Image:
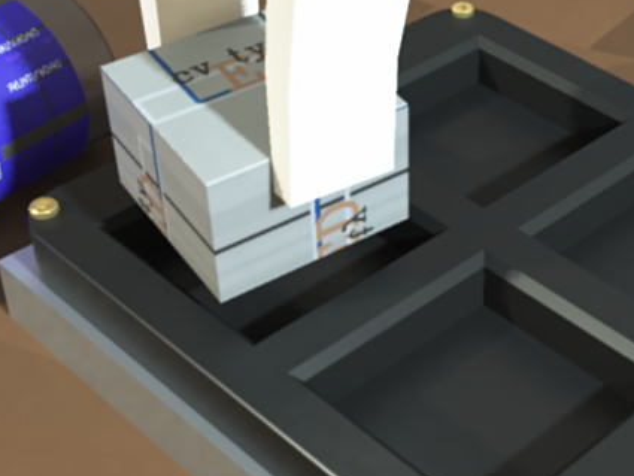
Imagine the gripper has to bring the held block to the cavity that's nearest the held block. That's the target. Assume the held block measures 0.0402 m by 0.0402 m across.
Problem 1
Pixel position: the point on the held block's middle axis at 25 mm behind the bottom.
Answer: [254, 97]
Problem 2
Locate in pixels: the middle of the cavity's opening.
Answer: [273, 226]
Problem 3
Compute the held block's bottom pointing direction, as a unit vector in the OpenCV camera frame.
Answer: [-0.06, 0.75, 0.66]
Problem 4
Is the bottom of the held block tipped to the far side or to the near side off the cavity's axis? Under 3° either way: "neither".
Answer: Far side
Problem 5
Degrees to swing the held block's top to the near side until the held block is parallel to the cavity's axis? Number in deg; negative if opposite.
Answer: -4.5
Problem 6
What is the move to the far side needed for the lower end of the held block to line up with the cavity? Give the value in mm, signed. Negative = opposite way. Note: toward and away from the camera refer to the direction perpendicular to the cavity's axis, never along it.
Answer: 1.2
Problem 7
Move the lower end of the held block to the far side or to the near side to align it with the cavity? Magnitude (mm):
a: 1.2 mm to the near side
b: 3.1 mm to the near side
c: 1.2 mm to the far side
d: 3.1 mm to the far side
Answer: c
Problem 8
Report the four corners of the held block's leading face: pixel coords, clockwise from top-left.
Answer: [120, 182], [299, 112], [407, 218], [221, 303]
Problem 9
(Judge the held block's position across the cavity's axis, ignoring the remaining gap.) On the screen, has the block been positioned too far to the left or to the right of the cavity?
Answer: It has been positioned too far to the left.
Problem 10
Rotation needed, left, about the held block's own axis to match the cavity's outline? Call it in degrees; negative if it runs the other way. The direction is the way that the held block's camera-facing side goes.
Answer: -9.2
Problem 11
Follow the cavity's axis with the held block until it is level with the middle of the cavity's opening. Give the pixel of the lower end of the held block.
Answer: [265, 230]
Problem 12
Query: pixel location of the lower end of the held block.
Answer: [263, 200]
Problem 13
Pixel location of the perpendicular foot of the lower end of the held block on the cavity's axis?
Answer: [271, 196]
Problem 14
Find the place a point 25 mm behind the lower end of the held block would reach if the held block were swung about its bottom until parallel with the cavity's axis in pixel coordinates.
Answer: [254, 91]
